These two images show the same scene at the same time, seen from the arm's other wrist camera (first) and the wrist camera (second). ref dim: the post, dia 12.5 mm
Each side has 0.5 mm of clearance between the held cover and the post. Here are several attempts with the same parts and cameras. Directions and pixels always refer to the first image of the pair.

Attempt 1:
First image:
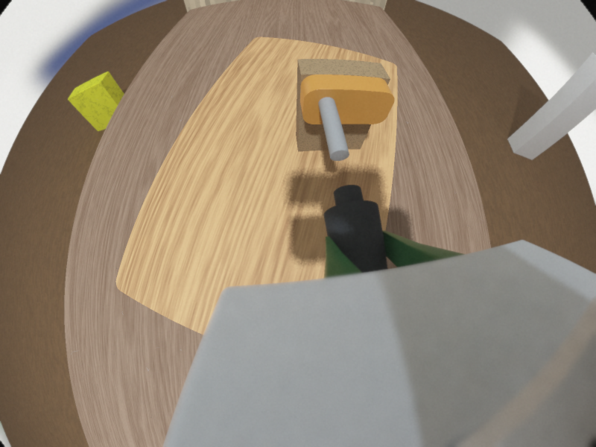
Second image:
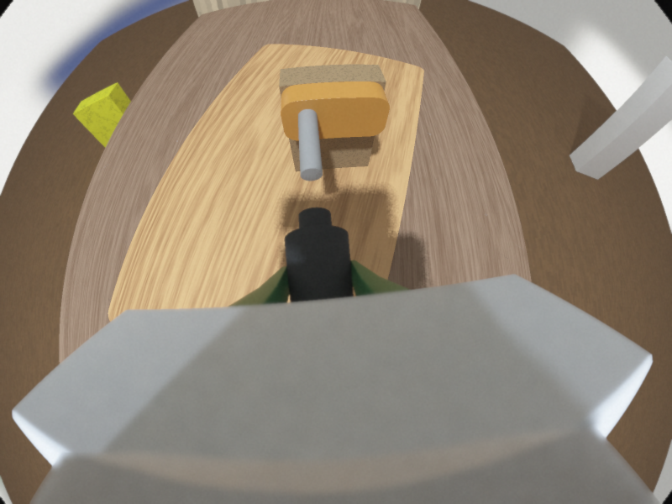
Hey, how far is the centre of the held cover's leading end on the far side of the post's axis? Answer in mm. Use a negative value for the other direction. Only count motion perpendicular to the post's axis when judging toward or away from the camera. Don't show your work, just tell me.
0.0
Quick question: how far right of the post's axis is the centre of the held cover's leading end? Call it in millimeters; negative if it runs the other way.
0.0
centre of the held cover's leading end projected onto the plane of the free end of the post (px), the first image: [339, 155]
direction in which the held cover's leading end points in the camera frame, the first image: [-0.10, -0.96, 0.27]

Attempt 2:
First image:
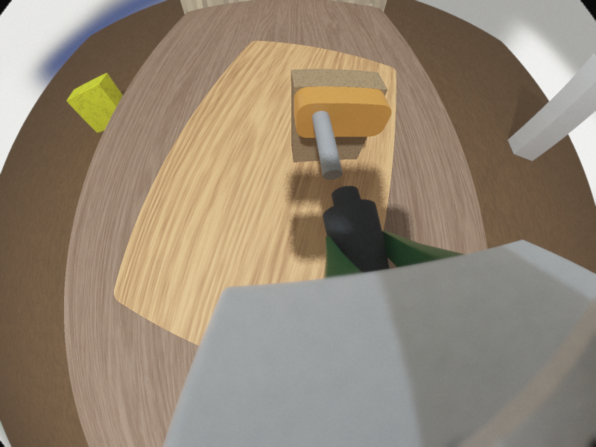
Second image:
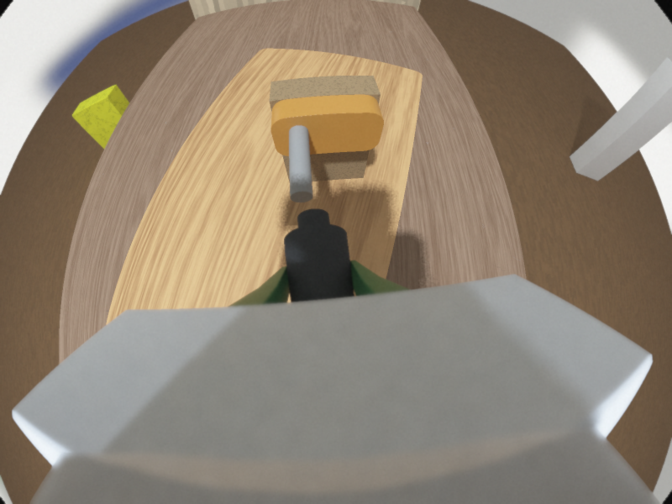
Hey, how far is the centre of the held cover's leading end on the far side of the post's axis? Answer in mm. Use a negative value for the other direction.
1.5
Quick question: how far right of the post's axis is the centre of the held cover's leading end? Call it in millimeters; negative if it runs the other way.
5.2
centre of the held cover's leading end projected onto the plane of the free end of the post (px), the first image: [341, 174]
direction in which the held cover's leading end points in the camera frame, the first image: [-0.13, -0.93, 0.35]

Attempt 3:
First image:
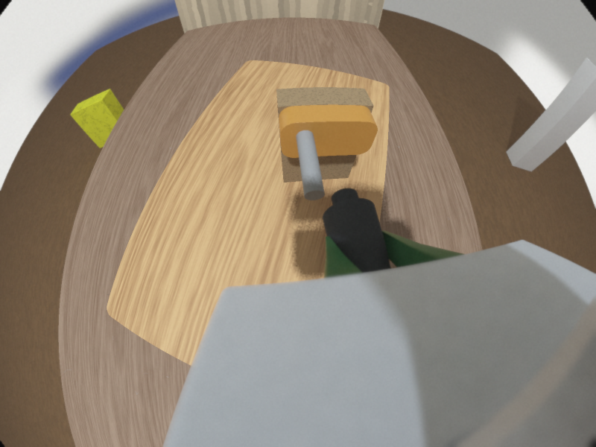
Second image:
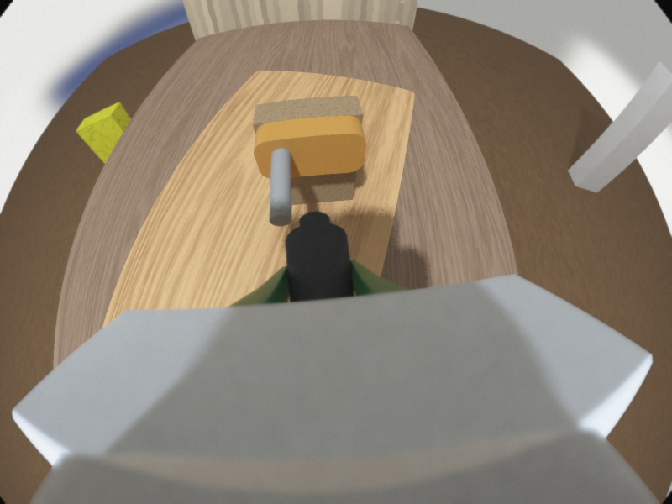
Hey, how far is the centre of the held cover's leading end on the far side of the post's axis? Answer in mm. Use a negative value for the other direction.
4.5
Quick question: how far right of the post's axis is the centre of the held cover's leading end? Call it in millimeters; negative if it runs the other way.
17.8
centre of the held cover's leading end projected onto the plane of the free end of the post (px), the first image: [343, 193]
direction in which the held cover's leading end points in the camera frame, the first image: [-0.11, -0.88, 0.47]
